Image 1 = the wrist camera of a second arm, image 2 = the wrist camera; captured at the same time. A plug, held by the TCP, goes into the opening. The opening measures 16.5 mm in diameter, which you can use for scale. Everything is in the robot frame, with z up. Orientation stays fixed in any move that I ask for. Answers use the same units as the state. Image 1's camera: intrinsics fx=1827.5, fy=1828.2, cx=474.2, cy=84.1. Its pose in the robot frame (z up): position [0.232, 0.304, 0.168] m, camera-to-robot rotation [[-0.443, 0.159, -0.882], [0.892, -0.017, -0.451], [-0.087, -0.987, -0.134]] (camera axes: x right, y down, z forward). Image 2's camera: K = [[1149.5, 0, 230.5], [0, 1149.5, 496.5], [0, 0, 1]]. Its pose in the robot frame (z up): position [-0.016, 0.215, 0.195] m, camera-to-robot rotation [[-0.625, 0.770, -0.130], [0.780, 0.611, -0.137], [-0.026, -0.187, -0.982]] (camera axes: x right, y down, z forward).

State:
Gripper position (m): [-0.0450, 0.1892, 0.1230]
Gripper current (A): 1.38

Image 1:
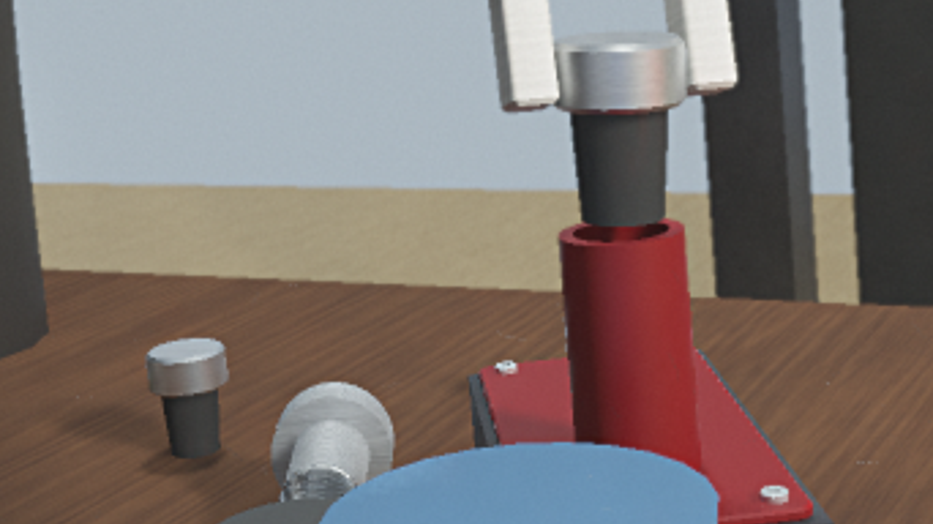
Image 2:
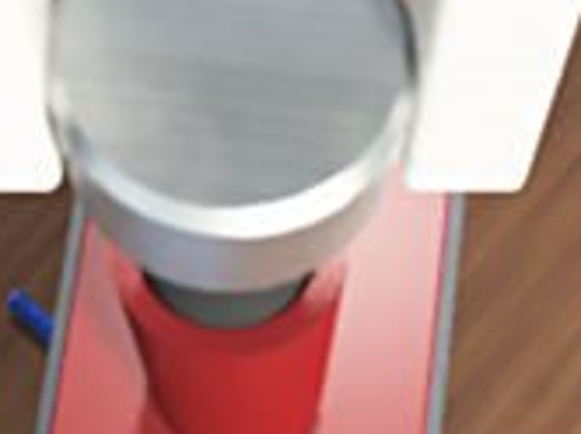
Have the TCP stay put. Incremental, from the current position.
[0.0000, 0.0000, 0.0000]

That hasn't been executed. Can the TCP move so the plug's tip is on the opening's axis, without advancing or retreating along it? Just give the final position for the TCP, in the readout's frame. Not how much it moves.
[-0.0465, 0.1880, 0.1230]

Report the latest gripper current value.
1.38 A
